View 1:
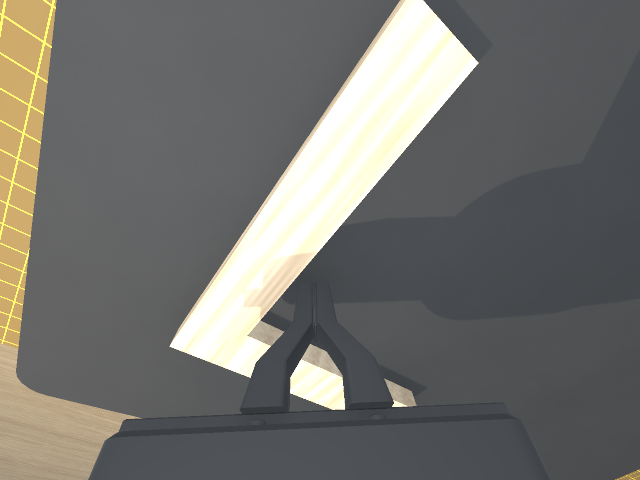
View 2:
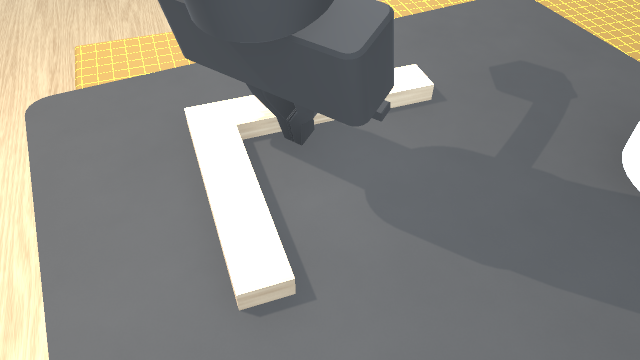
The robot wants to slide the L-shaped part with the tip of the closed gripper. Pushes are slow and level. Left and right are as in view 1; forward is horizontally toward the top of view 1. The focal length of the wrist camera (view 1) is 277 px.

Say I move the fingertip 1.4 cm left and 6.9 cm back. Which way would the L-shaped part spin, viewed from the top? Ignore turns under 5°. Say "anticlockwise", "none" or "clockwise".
none

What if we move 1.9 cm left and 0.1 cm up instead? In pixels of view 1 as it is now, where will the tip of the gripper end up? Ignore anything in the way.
(272, 294)

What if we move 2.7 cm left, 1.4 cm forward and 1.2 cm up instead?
(245, 287)

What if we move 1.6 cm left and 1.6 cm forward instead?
(276, 264)

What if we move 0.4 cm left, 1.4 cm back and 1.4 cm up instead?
(306, 338)
